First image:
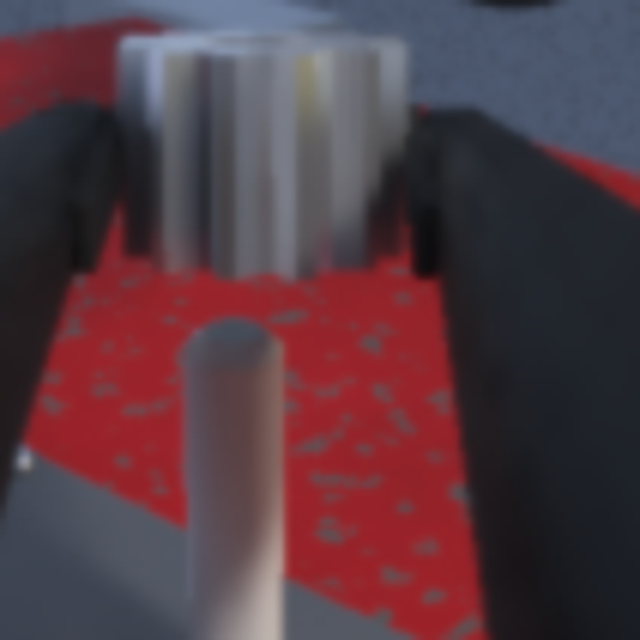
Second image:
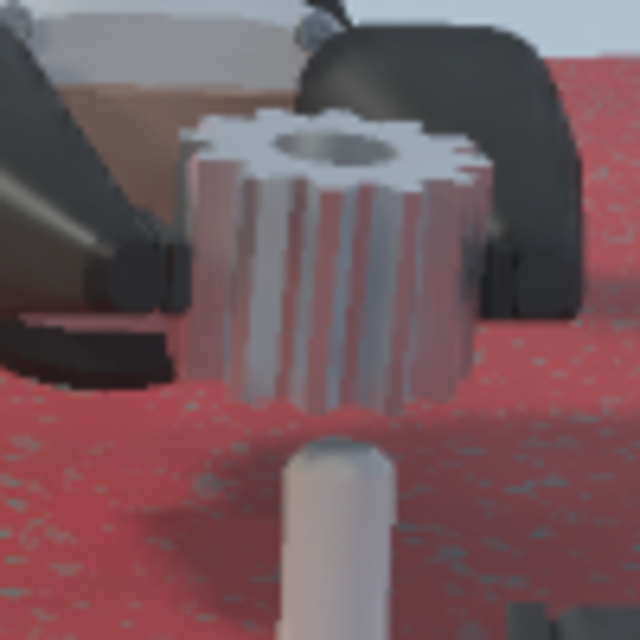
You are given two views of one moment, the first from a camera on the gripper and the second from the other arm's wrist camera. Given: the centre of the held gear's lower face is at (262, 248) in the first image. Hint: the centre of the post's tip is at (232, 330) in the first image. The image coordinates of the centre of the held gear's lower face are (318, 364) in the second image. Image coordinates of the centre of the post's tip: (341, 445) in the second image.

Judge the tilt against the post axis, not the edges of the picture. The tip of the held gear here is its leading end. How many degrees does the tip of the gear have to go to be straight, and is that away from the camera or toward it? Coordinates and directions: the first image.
8.7°, away from the camera
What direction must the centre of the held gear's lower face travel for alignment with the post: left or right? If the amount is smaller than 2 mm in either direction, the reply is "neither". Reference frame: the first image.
Left
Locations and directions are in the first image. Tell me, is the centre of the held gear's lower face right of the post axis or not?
Yes
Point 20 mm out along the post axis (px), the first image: (231, 112)
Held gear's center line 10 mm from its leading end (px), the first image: (262, 135)
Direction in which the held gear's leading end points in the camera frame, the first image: [0.00, 0.99, 0.14]
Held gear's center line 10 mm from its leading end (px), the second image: (328, 247)
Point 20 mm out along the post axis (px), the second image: (352, 205)
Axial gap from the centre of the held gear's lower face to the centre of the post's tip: 7.1 mm
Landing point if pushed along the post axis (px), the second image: (314, 449)
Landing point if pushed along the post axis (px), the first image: (262, 323)
